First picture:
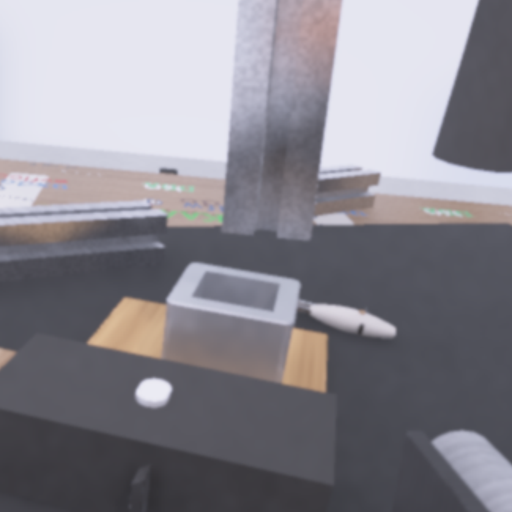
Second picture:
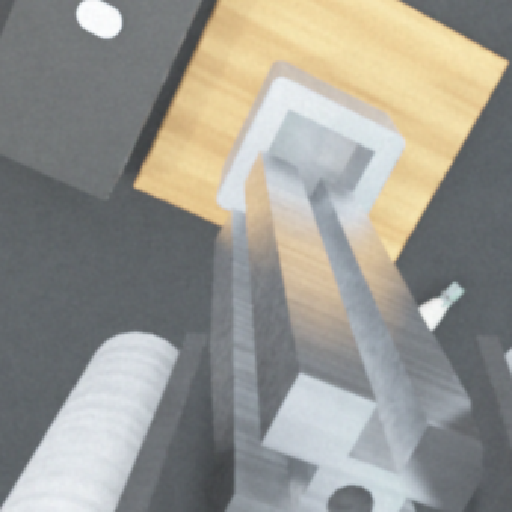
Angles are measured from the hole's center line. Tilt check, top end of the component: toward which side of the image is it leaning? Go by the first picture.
Left

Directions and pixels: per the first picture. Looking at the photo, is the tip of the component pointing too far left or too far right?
It's pointing too far right.

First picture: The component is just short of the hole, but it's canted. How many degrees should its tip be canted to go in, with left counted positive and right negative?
+3.8°

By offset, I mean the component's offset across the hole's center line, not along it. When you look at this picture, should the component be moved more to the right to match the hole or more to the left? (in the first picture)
left

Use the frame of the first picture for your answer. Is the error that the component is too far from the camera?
No

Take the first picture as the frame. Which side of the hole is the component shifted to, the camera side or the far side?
The camera side, 4.2 mm.
